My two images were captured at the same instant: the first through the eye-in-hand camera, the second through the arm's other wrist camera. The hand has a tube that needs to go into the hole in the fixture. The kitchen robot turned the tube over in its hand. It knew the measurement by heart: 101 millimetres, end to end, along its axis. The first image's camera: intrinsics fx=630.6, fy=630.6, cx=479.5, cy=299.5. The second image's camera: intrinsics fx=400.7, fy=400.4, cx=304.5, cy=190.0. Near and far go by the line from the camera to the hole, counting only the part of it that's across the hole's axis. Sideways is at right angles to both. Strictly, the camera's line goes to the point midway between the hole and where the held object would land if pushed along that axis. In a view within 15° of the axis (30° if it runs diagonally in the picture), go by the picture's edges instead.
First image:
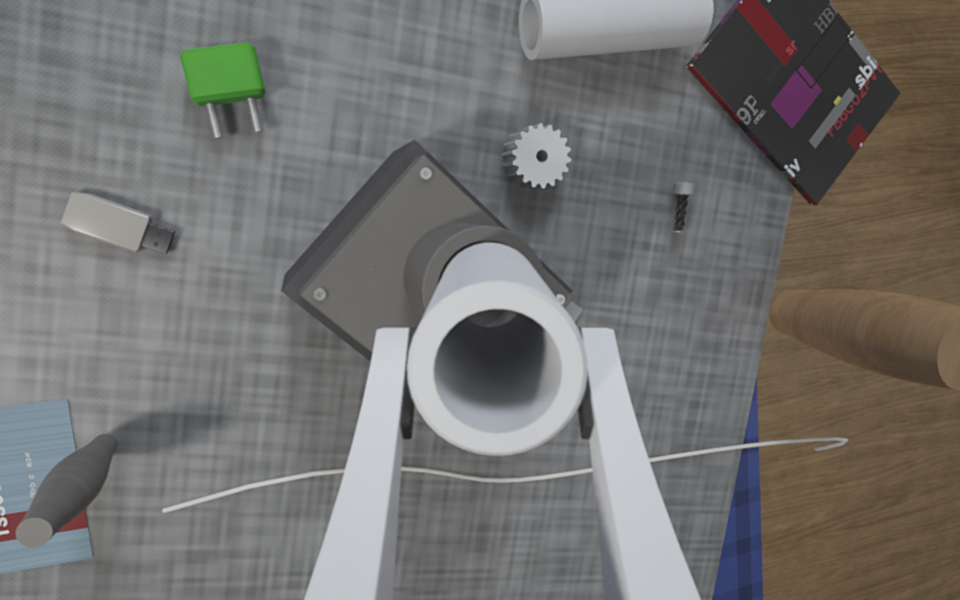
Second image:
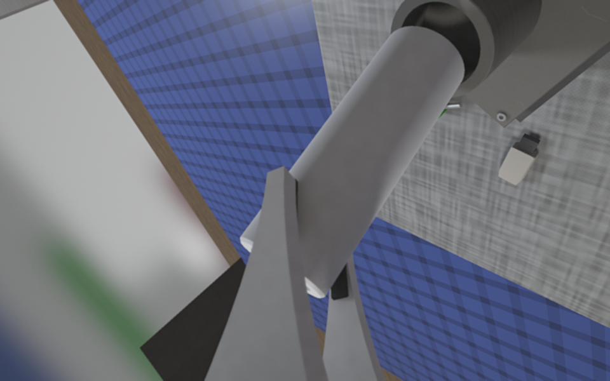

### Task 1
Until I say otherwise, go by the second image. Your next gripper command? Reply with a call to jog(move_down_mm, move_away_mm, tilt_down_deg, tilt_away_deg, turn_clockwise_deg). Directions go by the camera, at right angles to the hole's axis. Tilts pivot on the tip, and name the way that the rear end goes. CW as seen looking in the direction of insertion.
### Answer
jog(-1.0, -1.6, -13, -9, 0)
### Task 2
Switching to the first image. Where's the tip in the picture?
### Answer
(489, 292)
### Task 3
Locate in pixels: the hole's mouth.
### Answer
(486, 290)
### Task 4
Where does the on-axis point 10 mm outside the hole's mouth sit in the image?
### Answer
(494, 294)
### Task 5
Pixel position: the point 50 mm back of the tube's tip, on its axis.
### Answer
(492, 320)
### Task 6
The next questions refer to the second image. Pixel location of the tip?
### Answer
(422, 62)
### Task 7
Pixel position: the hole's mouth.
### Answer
(437, 47)
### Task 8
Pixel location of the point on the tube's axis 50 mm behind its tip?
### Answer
(359, 155)
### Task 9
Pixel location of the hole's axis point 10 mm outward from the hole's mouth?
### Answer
(424, 57)
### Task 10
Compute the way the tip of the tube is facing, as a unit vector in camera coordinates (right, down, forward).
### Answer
[0.56, -0.78, 0.29]
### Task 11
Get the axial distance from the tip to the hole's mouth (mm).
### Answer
10.3 mm
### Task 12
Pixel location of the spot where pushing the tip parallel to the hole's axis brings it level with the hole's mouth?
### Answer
(436, 51)
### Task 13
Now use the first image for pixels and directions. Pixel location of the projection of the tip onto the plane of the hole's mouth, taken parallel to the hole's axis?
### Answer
(481, 288)
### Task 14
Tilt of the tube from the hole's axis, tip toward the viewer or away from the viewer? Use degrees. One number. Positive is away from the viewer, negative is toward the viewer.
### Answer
14
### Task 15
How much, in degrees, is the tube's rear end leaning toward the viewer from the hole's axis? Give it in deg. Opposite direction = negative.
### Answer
14
